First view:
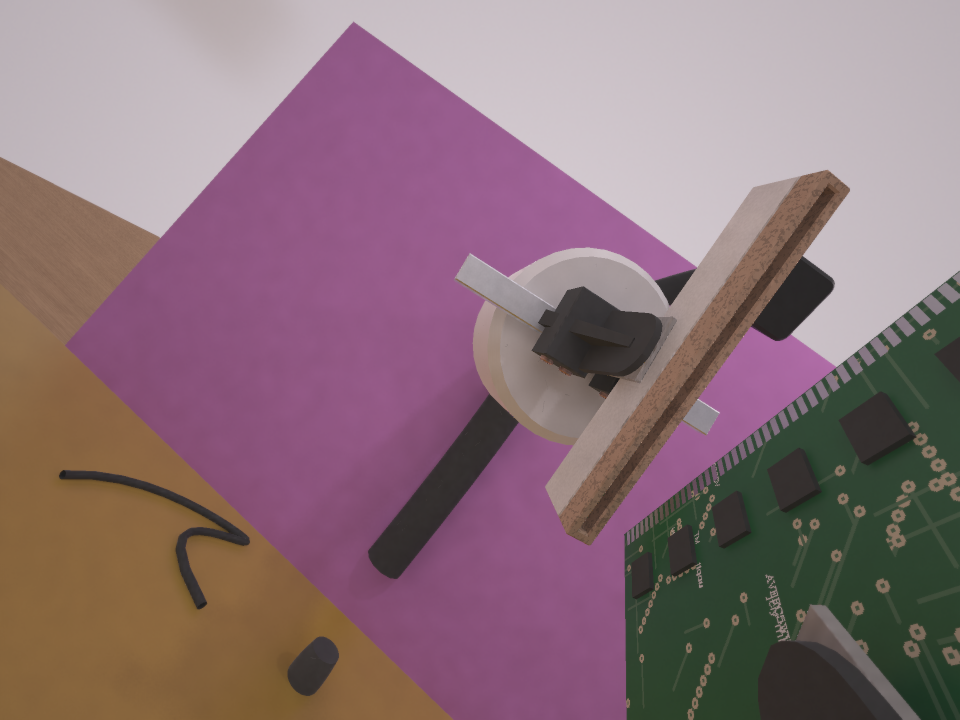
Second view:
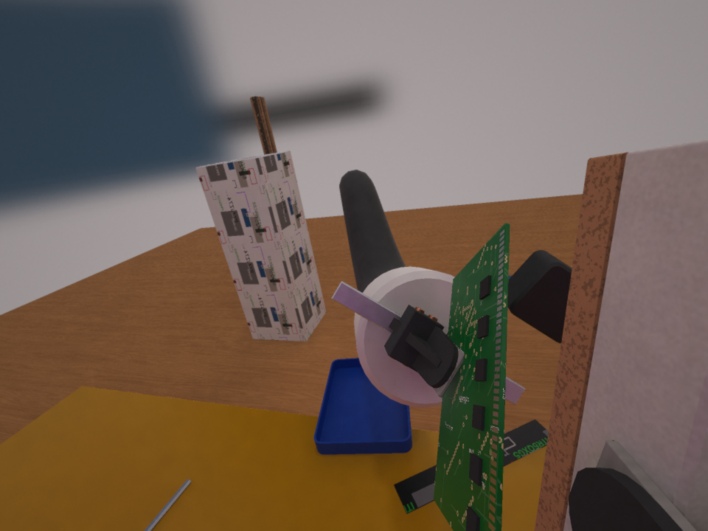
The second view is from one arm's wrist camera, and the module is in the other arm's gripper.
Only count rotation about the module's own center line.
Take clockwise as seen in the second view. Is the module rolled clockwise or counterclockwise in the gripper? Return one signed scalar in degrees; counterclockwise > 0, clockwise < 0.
17.4
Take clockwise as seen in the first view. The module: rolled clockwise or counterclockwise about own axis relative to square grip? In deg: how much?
17.4° clockwise
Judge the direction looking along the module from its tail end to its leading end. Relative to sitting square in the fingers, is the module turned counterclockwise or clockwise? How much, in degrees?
17.4° clockwise
